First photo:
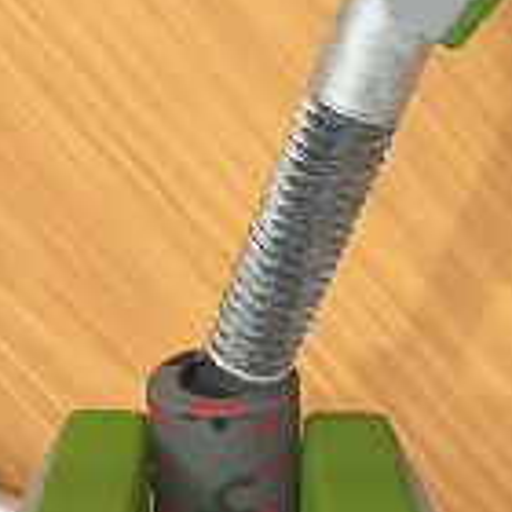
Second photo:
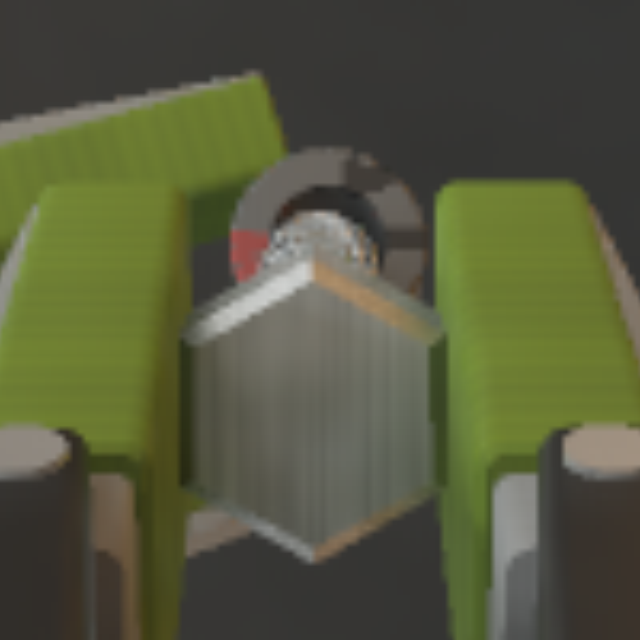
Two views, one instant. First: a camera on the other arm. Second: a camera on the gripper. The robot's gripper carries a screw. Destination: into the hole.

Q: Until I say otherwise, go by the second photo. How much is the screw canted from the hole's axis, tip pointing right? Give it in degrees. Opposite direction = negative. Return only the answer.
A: +1
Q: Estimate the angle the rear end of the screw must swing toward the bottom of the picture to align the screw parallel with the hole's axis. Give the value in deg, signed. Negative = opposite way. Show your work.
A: Tip at (318, 267)
50 mm back along its center line: (314, 380)
If it were straight, that would be at (320, 80)
The difference has a component of 286.0 px toward the bottom of the picture
At about 15.38 px/mm, that's 286.0 / 15.38 = 18.6 mm
Its rear end leans asin(18.6 / 50) = 22° that way, so its tip points toward the top of the picture
Final answer: -22
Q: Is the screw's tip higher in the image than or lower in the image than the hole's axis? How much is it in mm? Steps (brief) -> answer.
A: Tip at (318, 267), hole at (328, 241)
Gap along the axis ≈ 3.0 mm
Pushed straight in, it lands at (318, 276)
Its miss has a component of 34.6 px toward the bottom of the picture
Scale that way ≈ 11.32 px/mm
Offset = 34.6 / 11.32 = 3.1 mm
Final answer: 3.1 mm lower
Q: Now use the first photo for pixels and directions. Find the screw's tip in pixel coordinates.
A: (247, 357)
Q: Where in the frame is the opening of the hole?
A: (223, 377)
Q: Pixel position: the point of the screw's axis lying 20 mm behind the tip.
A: (313, 197)
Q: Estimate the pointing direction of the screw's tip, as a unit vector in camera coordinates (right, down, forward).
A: [-0.31, 0.80, 0.52]
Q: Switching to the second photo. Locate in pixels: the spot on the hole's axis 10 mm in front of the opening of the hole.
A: (328, 211)
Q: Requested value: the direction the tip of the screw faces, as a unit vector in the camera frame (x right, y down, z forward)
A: [0.03, -0.04, 1.00]
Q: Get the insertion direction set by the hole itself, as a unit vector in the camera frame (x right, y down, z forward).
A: [0.02, 0.33, 0.94]
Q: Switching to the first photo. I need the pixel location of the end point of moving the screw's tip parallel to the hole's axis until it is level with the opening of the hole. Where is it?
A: (247, 383)
